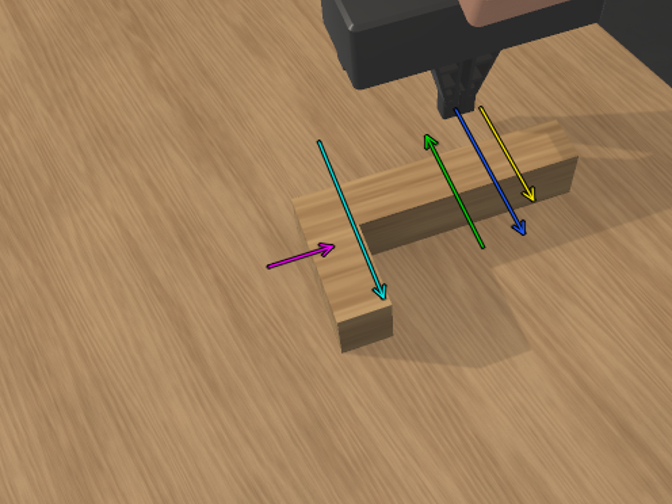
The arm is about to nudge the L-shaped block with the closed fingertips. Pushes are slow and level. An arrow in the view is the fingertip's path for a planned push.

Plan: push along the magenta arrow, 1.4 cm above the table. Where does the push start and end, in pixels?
From (268, 266) to (332, 246)

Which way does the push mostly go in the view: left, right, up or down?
right

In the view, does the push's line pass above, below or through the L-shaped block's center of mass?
Through it

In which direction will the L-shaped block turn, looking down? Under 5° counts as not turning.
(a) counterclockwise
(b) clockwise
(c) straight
c
